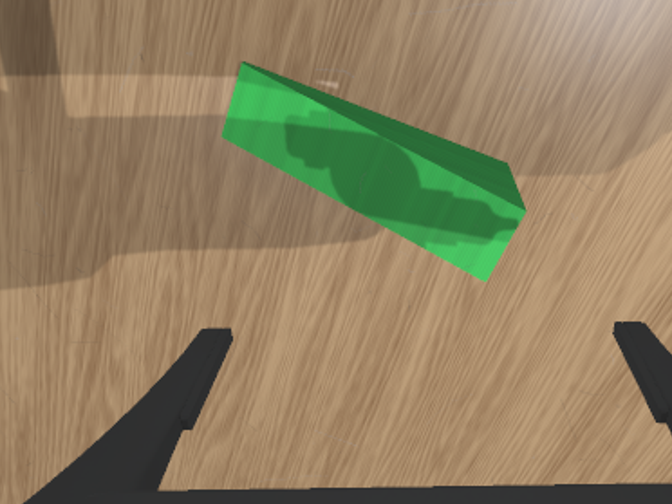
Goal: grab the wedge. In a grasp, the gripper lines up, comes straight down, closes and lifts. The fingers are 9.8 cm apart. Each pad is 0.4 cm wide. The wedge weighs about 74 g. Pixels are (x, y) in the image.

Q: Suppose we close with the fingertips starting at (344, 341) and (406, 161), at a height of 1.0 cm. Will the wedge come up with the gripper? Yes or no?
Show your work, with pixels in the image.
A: Way in: a finger hits the wedge at (409, 180).
Answer: No
